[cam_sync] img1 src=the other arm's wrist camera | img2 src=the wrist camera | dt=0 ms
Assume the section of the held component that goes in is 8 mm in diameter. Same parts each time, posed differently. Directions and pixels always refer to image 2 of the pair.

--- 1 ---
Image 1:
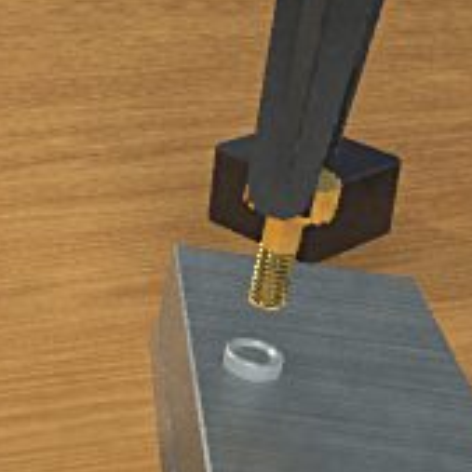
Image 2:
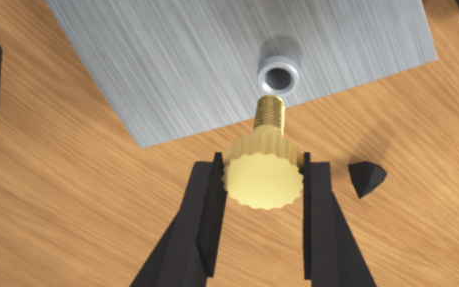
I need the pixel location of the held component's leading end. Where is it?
(270, 104)

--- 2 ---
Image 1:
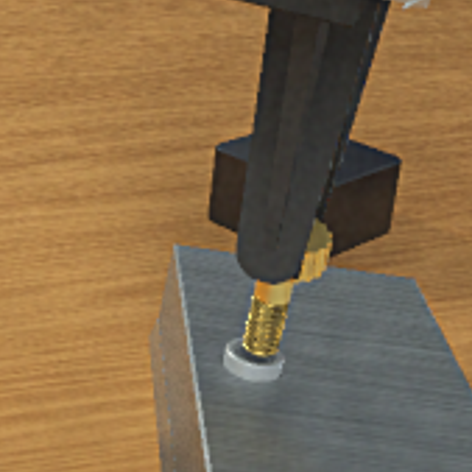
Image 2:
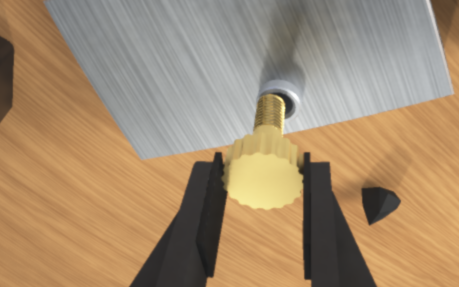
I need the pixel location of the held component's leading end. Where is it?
(270, 104)

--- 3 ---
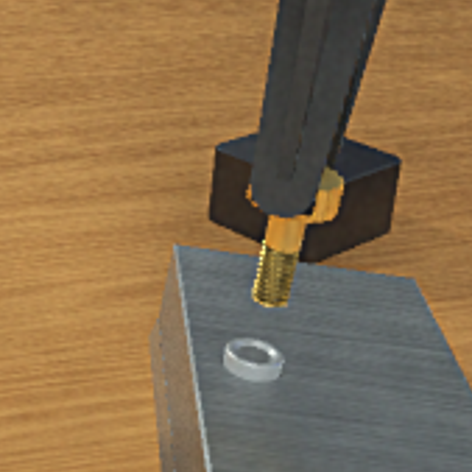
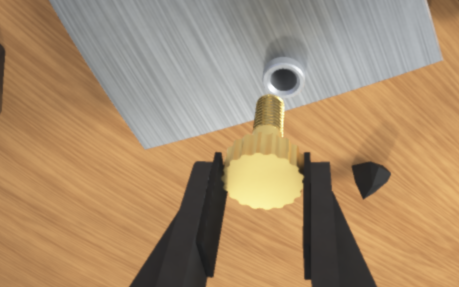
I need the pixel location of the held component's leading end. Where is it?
(270, 104)

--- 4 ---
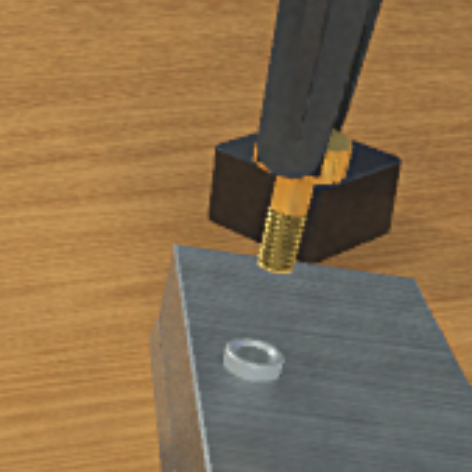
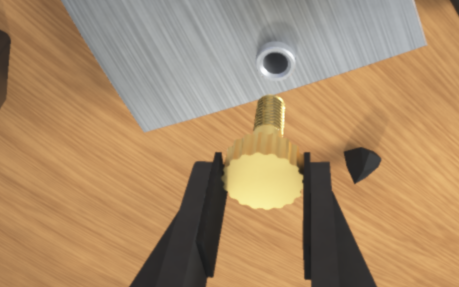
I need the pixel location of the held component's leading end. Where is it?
(270, 104)
